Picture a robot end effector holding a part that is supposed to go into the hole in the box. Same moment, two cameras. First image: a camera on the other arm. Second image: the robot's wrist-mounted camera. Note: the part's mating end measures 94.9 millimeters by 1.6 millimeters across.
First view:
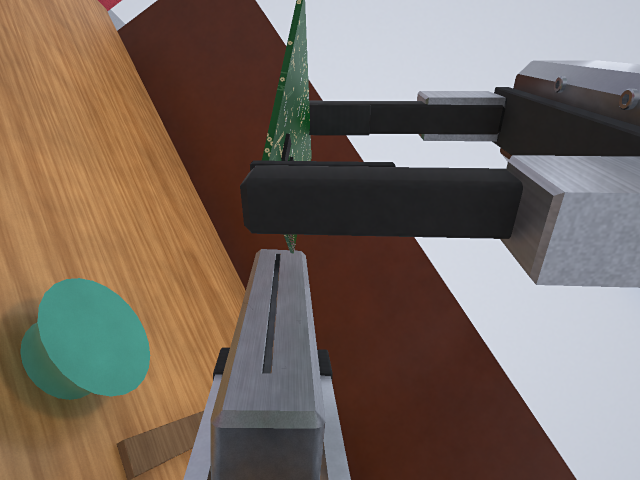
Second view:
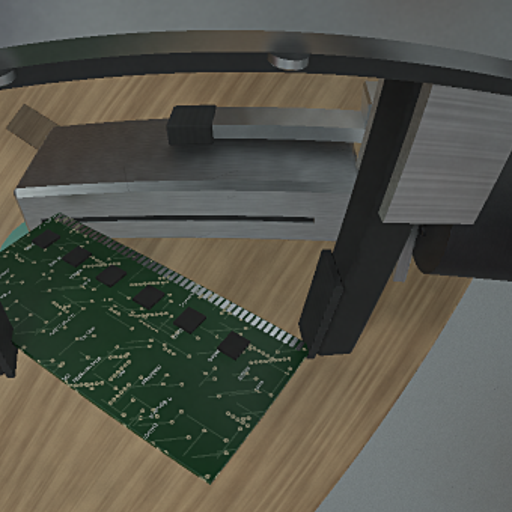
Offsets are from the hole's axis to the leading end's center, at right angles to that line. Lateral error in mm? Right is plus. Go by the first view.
1.8 mm
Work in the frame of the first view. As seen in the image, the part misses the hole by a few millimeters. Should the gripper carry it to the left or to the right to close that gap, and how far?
To the left, 1.8 mm
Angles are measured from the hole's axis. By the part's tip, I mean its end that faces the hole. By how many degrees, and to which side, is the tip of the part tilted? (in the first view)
8° to the left
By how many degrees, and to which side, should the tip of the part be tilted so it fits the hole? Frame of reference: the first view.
8° to the right
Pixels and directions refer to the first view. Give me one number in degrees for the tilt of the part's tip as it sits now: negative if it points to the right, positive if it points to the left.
+8°
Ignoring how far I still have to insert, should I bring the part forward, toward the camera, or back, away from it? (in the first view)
I should bring it back.
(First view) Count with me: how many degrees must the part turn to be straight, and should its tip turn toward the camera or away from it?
28 degrees, away from the camera.
